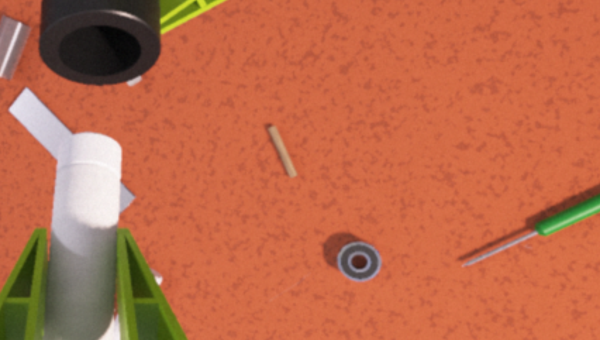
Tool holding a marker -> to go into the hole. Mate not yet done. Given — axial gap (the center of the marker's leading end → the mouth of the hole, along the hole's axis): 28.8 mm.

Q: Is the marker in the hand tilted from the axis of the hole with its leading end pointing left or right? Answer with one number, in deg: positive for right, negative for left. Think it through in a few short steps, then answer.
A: Leading end at [90, 146]
30 mm back along its center line: [82, 258]
If it were straight, that would be at [87, 261]
The difference has a component of 5.3 px left
At about 4.34 px/mm, that's 5.3 / 4.34 = 1.2 mm
Its tail end leans asin(1.2 / 30) = 2° that way, so its leading end points right
=> 2
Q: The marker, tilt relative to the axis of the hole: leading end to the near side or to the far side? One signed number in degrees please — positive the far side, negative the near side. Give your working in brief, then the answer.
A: If it were straight, the marker would be seen about 62° from end-on
It's seen about 58° from end-on
Its tail end leans 62 - 58 = 4° to the near side, so its leading end points to the far side
=> 4
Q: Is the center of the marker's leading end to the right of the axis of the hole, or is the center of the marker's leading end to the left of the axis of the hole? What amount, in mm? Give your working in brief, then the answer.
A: Leading end at [90, 146], hole at [99, 52]
Gap along the axis ≈ 28.8 mm
Pushed straight in, it lands at [92, 51]
Its miss has a component of 7.5 px left
Scale that way ≈ 3.73 px/mm
Offset = 7.5 / 3.73 = 2.0 mm
=> 2.0 mm left
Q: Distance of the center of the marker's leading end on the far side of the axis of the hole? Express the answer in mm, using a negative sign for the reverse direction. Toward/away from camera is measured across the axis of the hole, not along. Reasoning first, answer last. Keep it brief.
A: Leading end at [90, 146], hole at [99, 52]
Gap along the axis ≈ 28.8 mm
Pushed straight in, it lands at [92, 51]
Its miss has a component of 0.3 px to the near side
Scale that way ≈ 2.28 px/mm
Offset = 0.3 / 2.28 = 0.1 mm
=> -0.1
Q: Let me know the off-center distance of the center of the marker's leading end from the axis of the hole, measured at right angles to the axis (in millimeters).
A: 2.0
